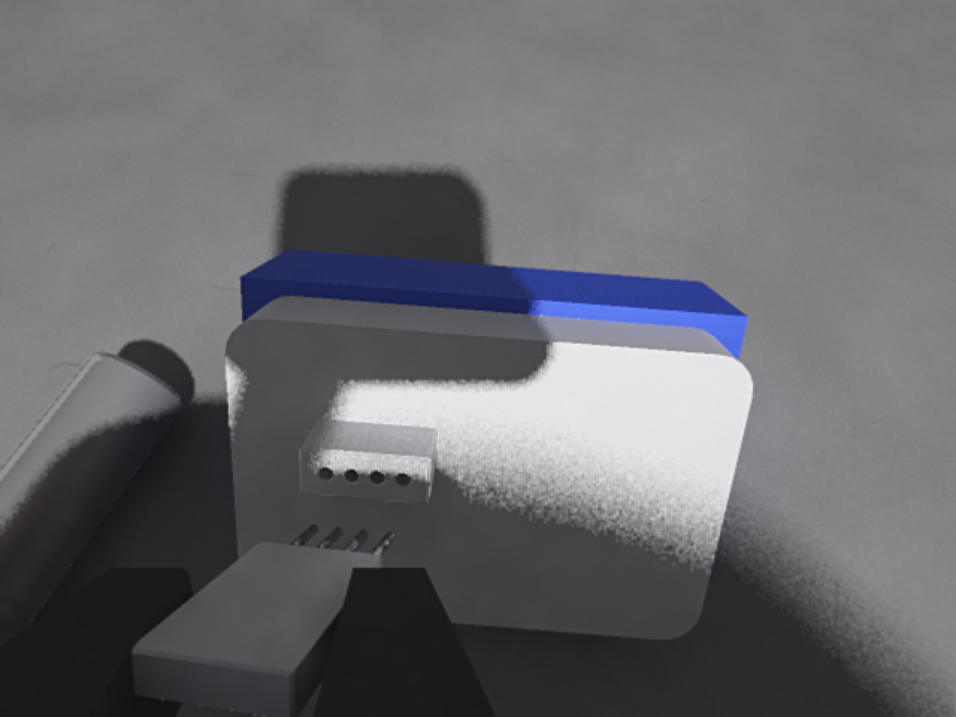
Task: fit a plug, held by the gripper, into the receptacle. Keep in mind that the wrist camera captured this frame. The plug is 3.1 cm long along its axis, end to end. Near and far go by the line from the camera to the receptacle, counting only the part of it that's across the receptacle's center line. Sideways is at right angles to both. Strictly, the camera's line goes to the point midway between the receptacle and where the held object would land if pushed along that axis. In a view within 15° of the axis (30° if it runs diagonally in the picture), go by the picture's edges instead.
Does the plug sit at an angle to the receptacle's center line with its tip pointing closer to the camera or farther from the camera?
Farther
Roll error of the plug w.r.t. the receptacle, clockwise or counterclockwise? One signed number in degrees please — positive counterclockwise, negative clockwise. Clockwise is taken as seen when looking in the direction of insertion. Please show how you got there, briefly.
Across its tip, its midline runs from (309, 528) to (394, 537)
Matched to the receptacle, that would run from (309, 525) to (393, 540)
So it's rolled about 4° counterclockwise
So: 4
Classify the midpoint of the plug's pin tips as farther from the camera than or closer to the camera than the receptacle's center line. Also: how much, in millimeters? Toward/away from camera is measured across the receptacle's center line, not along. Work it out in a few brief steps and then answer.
Tip at (351, 533), receptacle at (364, 477)
Gap along the axis ≈ 4.3 mm
Pushed straight in, it lands at (358, 514)
Its miss has a component of 36.9 px farther from the camera
Scale that way ≈ 6.33 px/mm
Offset = 36.9 / 6.33 = 5.8 mm
So: Farther, 5.8 mm
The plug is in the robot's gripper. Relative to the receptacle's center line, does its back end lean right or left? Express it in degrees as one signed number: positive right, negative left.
-12
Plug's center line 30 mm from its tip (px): (218, 675)
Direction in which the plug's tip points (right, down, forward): [0.19, -0.14, 0.97]
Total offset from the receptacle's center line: 5.9 mm
